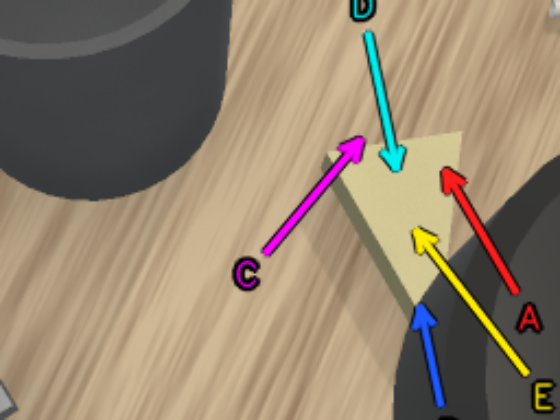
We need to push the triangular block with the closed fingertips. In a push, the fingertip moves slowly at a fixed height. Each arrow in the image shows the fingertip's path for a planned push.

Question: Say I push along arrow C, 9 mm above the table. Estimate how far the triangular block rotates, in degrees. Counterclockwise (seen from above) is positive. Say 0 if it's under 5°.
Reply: -35
